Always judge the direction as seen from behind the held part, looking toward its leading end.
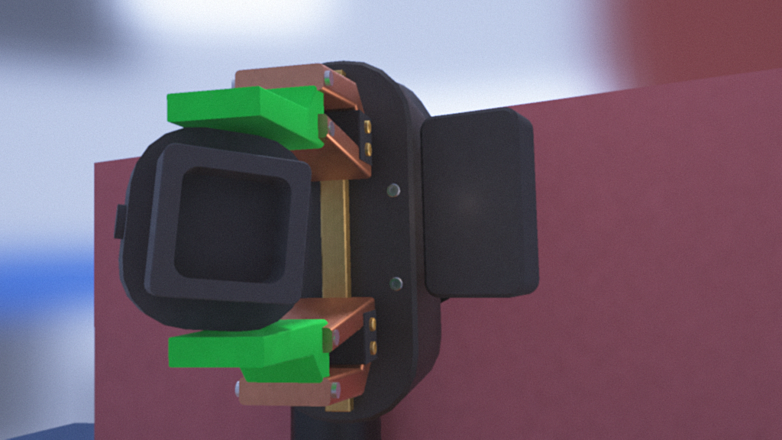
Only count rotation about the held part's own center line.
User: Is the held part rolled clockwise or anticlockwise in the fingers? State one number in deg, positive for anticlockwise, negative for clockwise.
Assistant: 6.1
